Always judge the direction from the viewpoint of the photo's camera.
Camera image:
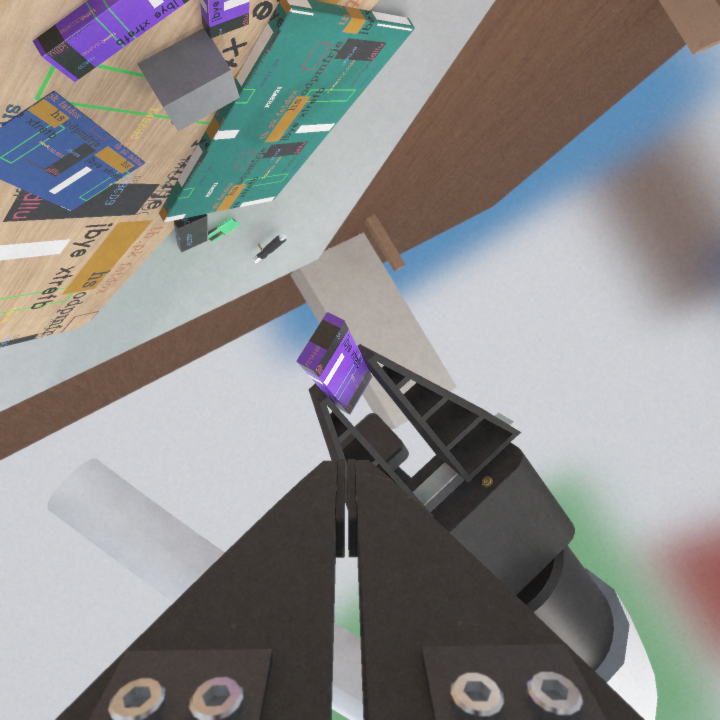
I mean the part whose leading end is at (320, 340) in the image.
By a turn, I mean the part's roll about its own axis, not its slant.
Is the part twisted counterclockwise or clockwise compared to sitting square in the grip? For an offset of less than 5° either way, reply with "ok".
counterclockwise

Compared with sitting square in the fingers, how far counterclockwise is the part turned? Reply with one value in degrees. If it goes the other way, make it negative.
18
